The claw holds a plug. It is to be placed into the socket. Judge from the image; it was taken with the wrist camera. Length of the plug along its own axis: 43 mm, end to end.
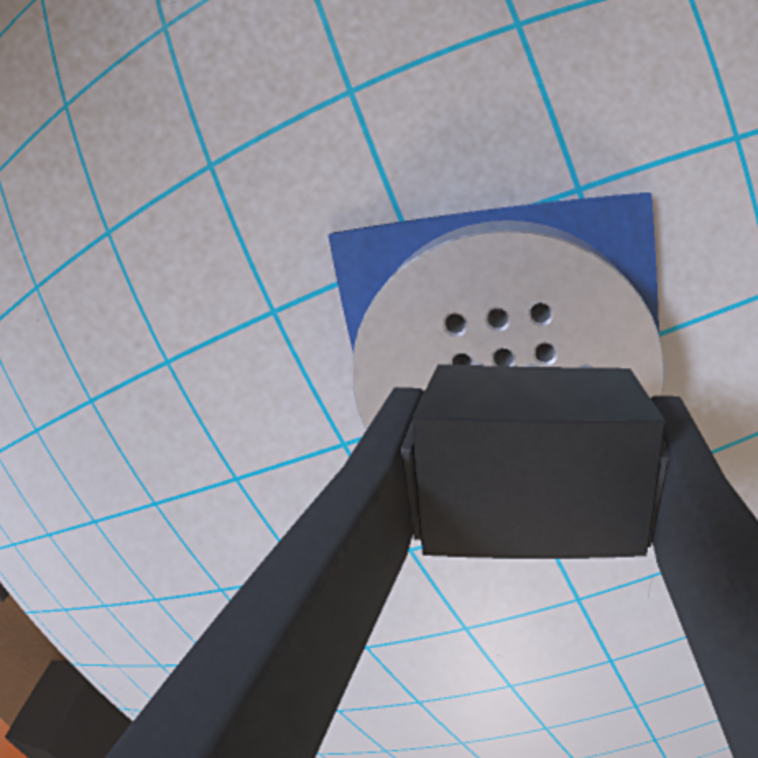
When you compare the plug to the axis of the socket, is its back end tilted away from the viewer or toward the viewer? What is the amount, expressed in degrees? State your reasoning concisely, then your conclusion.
Leading end at (531, 398)
30 mm back along its center line: (535, 458)
If it were straight, that would be at (538, 474)
The difference has a component of 15.5 px toward the viewer
At about 4.71 px/mm, that's 15.5 / 4.71 = 3.3 mm
Its back end leans asin(3.3 / 30) = 6° that way, so its leading end points away from the viewer
Final answer: 6° toward
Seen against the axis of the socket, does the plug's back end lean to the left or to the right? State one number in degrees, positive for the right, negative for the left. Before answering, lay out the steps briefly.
Leading end at (531, 398)
30 mm back along its center line: (535, 458)
If it were straight, that would be at (538, 474)
The difference has a component of 2.7 px to the left
At about 5.74 px/mm, that's 2.7 / 5.74 = 0.5 mm
Its back end leans asin(0.5 / 30) = 1° that way, so its leading end points to the right
Final answer: -1
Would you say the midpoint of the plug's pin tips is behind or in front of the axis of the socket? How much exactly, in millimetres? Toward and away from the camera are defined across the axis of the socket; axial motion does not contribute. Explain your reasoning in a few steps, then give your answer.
Leading end at (531, 398), socket at (500, 339)
Gap along the axis ≈ 33.6 mm
Pushed straight in, it lands at (526, 345)
Its miss has a component of 6.5 px away from the viewer
Scale that way ≈ 3.33 px/mm
Offset = 6.5 / 3.33 = 2.0 mm
Final answer: 2.0 mm behind
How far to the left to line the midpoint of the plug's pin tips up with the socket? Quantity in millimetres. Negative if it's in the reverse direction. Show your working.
Leading end at (531, 398), socket at (500, 339)
Gap along the axis ≈ 33.6 mm
Pushed straight in, it lands at (526, 345)
Its miss has a component of 25.5 px to the right
Scale that way ≈ 3.56 px/mm
Offset = 25.5 / 3.56 = 7.2 mm
Final answer: 7.2
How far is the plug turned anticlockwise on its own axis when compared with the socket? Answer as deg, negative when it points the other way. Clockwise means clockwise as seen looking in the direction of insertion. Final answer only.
-8
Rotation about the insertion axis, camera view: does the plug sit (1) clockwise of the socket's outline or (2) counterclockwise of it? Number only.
1
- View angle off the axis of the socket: 20°
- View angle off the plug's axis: 20°
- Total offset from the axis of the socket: 7.4 mm
